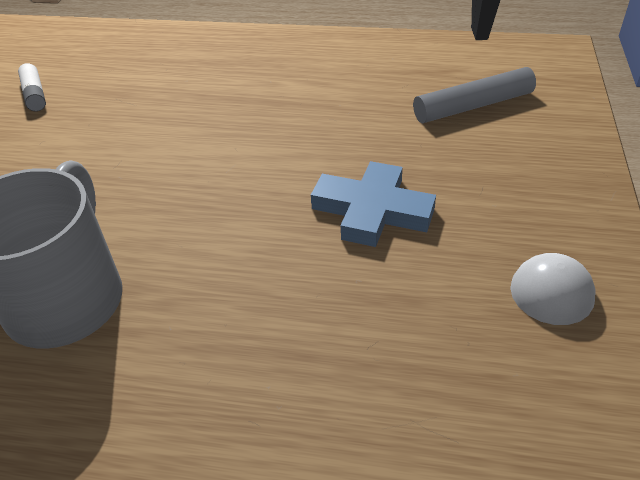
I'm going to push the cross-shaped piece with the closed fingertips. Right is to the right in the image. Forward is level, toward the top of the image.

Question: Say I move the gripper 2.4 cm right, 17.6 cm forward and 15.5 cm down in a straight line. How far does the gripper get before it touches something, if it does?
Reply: About 21.2 cm
